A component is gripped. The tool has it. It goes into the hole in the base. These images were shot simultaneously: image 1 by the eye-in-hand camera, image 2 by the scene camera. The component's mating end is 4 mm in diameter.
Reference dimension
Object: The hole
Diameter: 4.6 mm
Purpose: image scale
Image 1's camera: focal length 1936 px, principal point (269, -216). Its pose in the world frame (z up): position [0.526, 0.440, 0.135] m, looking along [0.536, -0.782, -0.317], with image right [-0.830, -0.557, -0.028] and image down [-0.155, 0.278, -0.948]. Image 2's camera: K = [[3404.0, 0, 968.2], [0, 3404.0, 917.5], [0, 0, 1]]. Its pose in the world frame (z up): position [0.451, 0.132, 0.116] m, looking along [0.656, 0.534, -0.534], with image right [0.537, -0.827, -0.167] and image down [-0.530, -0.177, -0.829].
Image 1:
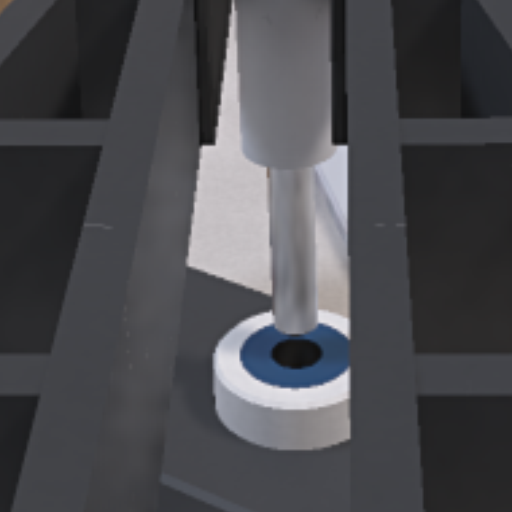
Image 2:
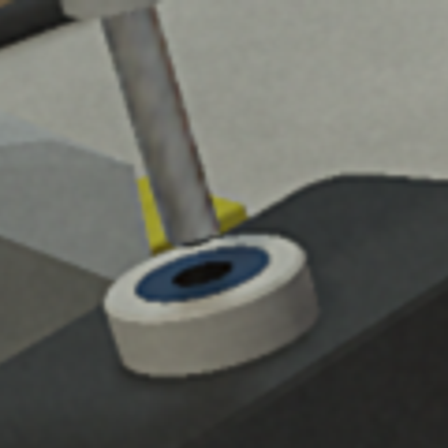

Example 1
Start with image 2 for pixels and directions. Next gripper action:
It's lined up and straight, so push it straight in.
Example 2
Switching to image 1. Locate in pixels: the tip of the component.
(295, 327)
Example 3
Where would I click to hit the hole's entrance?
(296, 353)
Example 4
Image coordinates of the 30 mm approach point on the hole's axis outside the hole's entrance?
(288, 47)
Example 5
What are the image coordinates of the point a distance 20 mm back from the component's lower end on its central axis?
(288, 124)
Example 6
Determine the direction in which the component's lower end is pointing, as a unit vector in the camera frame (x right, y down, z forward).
[0.03, 0.95, 0.31]
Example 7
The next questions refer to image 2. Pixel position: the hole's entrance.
(202, 274)
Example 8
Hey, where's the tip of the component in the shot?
(195, 240)
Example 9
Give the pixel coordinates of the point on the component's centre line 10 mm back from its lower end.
(156, 108)
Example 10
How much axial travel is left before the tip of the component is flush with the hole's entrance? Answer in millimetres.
2.6 mm
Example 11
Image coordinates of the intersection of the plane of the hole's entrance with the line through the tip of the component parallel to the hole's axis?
(205, 273)
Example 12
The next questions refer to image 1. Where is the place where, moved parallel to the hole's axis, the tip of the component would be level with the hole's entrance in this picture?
(296, 352)
